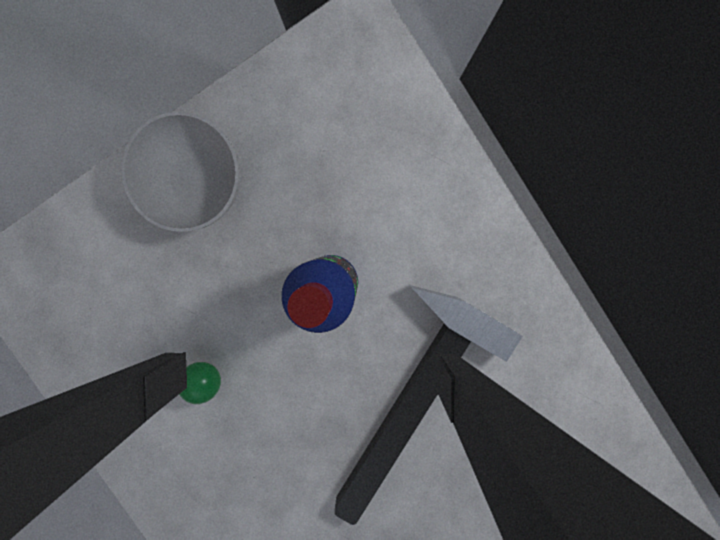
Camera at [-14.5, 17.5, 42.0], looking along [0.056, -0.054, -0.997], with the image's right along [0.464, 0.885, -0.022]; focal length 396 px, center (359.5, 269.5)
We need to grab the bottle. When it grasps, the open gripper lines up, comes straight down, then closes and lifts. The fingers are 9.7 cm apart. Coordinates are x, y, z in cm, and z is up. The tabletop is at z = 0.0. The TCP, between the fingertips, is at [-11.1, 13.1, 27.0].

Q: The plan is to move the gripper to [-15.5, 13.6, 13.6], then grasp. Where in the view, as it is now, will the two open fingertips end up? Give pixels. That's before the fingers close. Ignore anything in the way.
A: [248, 253] and [382, 252]

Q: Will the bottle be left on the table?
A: Yes

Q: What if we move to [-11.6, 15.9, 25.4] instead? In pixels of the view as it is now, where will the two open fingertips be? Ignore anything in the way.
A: [253, 316] and [482, 317]

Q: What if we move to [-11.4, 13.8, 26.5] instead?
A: [203, 350] and [446, 351]

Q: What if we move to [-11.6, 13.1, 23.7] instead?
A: [213, 337] and [419, 338]

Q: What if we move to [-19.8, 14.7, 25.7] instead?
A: [130, 155] and [367, 154]

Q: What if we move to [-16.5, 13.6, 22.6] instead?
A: [181, 241] and [378, 240]

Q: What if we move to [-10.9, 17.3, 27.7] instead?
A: [280, 328] and [545, 329]

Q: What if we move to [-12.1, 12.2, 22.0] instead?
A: [205, 327] and [394, 328]

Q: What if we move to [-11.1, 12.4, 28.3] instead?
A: [152, 390] and [423, 392]
